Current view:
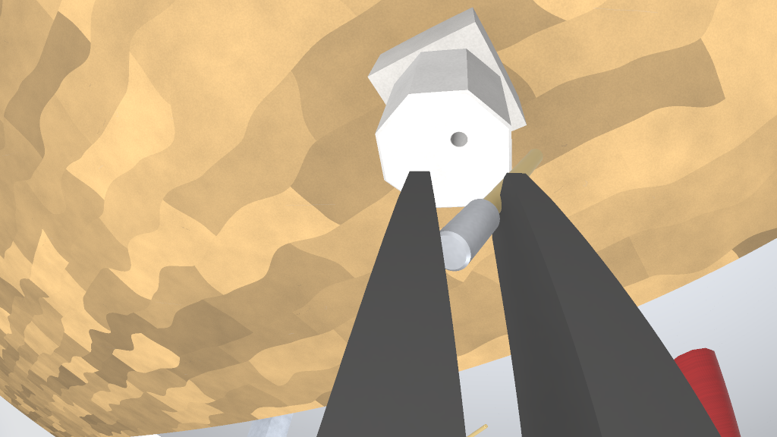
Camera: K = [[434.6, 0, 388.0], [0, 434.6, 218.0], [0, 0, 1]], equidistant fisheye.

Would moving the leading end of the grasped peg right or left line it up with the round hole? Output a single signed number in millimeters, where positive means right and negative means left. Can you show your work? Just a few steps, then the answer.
Tip at (535, 155), round hole at (459, 139)
Gap along the axis ≈ 7.7 mm
Pushed straight in, it lands at (532, 142)
Its miss has a component of 72.3 px right
Scale that way ≈ 3.55 px/mm
Offset = 72.3 / 3.55 = 20.4 mm
=> -20.4

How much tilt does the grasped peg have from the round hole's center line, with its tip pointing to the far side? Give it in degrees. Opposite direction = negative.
+17

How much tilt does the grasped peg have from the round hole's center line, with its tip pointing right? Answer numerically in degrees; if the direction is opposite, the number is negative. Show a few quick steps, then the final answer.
Tip at (535, 155)
50 mm back along its center line: (469, 230)
If it were straight, that would be at (567, 300)
The difference has a component of 94.0 px left
At about 5.82 px/mm, that's 94.0 / 5.82 = 16.2 mm
Its rear end leans asin(16.2 / 50) = 19° that way, so its tip points right
=> +19

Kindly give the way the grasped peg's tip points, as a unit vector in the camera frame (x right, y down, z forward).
[0.51, -0.37, 0.78]
